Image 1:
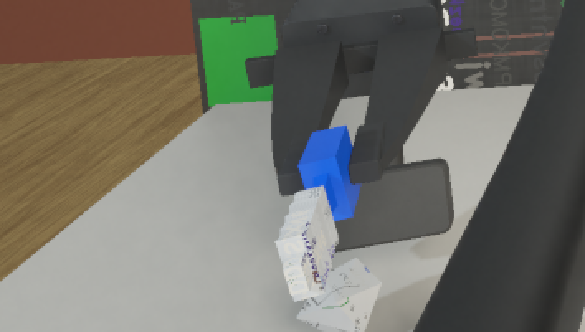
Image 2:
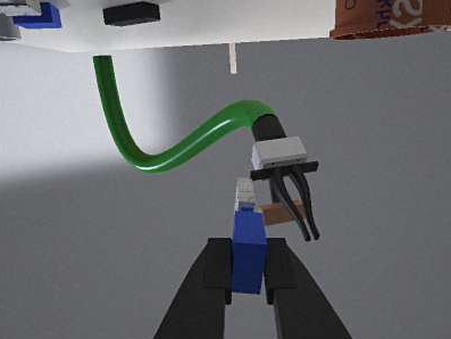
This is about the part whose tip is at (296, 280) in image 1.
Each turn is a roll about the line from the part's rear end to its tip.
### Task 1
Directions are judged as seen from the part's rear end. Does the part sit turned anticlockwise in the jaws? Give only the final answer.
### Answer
No
